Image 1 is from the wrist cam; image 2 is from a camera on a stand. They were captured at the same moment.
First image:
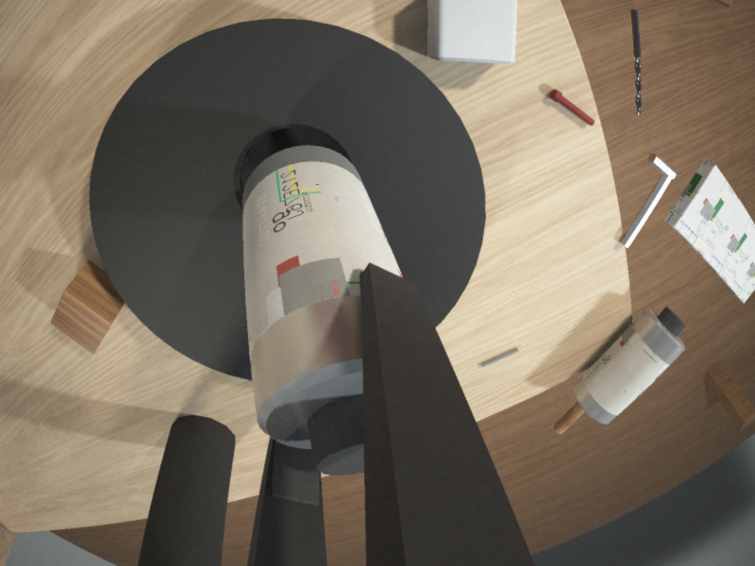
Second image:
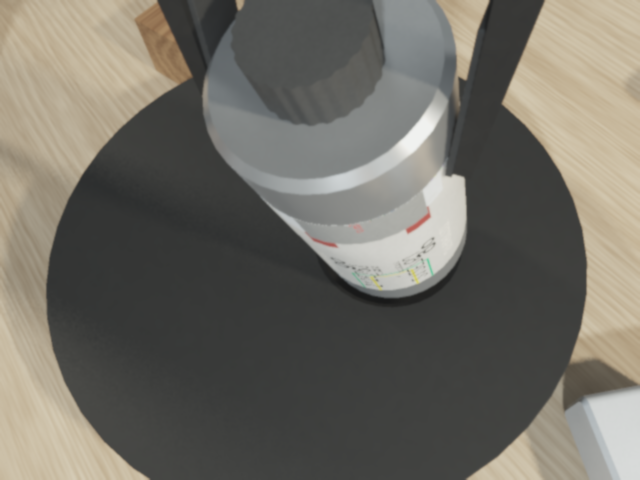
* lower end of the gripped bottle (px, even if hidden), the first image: (302, 196)
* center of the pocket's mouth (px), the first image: (293, 184)
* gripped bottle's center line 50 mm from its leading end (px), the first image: (322, 284)
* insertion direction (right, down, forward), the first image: [-0.09, -0.56, 0.82]
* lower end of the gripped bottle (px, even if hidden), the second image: (393, 229)
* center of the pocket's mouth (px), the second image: (387, 239)
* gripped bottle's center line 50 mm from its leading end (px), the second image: (366, 169)
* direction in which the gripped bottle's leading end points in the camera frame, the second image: [0.27, 0.29, 0.92]
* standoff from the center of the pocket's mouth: 0.0161 m
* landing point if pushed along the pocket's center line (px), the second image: (391, 251)
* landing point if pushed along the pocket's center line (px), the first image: (305, 183)
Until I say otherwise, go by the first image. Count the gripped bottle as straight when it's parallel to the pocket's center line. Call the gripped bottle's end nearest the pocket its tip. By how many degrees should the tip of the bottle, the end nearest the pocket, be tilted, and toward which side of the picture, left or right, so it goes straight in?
13° to the right
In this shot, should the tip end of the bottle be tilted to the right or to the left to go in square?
It should be tilted to the right.
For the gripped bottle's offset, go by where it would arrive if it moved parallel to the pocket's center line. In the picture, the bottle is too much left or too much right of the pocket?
Too much right
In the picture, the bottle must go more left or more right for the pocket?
More left
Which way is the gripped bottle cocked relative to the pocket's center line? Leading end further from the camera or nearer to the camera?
nearer
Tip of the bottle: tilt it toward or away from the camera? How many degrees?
Away, 10°
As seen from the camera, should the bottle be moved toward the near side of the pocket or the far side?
far
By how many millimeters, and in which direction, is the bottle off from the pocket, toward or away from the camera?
1.8 mm toward the camera
